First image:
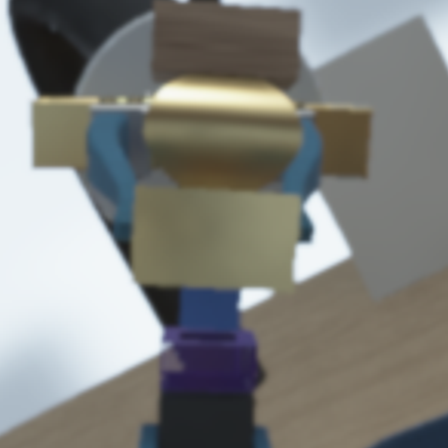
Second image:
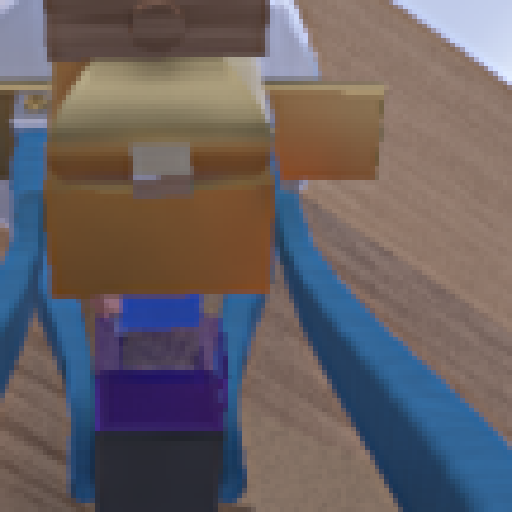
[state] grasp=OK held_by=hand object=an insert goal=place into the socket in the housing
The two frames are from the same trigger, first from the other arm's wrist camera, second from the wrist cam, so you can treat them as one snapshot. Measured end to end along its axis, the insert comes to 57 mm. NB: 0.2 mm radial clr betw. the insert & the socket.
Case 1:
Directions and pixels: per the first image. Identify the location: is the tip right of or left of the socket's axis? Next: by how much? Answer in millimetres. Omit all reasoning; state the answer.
Right, 0.1 mm
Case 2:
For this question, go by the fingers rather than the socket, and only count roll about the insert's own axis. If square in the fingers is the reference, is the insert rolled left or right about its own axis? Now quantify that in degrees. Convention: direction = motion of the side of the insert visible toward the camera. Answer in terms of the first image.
0 degrees
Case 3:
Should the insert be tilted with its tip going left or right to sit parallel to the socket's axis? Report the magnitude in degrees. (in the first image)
Right, 2 degrees
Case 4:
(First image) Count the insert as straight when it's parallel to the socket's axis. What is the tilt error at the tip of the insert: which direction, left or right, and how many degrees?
Left, 2°
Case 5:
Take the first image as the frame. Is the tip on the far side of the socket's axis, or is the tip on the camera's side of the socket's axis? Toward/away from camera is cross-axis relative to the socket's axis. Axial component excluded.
Camera's side
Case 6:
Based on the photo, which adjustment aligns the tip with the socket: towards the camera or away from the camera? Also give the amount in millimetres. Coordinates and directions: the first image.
Away, 4.6 mm
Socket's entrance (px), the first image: [208, 336]
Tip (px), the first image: [209, 326]
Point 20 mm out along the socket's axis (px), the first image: [210, 230]
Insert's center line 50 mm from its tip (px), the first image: [224, 52]
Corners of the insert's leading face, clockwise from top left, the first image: [181, 322], [235, 325], [238, 331], [181, 327]
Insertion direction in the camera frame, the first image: [-0.02, 0.95, 0.32]
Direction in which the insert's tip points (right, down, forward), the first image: [-0.05, 0.96, 0.27]
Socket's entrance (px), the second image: [160, 348]
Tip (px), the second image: [159, 311]
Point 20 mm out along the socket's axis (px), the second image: [163, 226]
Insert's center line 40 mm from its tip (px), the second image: [156, 57]
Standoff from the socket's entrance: 2.8 mm
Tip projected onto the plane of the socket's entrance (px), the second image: [159, 327]
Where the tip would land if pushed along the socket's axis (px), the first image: [208, 341]
